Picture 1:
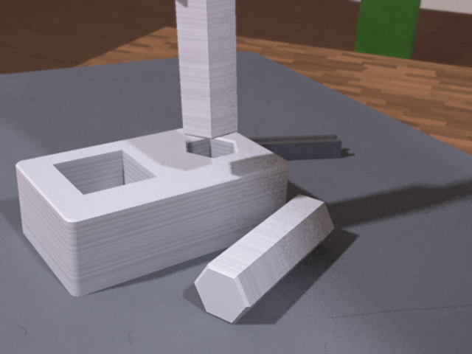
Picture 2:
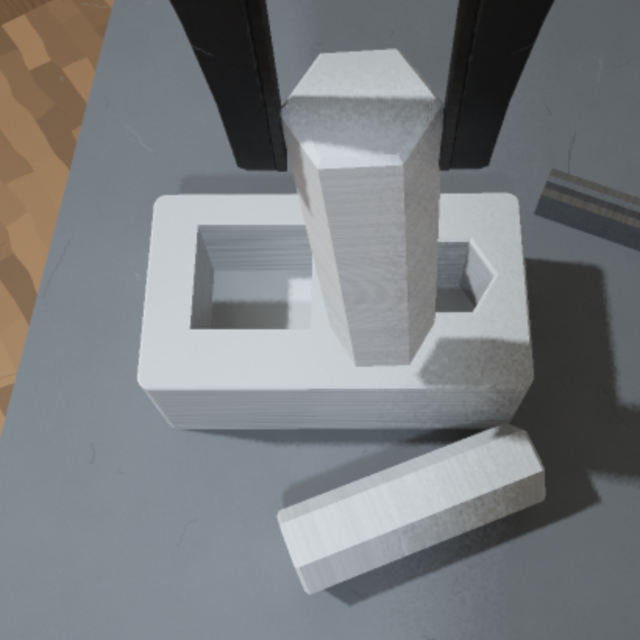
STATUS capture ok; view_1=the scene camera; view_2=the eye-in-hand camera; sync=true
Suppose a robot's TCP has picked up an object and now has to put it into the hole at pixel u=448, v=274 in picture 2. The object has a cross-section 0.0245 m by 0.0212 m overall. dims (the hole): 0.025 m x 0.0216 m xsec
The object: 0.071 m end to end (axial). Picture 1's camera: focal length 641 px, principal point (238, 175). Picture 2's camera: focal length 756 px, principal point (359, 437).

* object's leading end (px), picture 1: (209, 128)
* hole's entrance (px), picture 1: (211, 146)
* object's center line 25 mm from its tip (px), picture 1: (207, 68)
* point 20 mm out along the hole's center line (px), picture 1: (212, 105)
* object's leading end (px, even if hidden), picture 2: (382, 326)
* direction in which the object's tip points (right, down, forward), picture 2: [0.08, 0.32, 0.94]
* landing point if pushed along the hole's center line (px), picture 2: (380, 363)
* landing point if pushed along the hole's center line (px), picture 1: (208, 176)
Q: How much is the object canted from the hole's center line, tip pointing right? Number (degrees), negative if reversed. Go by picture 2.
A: 4.1
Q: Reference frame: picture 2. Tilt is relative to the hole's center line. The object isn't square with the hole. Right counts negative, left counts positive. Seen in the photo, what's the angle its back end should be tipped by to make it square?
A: -4.1°
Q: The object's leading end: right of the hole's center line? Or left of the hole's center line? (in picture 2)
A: left
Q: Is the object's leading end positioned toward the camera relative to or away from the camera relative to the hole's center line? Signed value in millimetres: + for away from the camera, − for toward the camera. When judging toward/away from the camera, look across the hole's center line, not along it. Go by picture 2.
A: -28.5
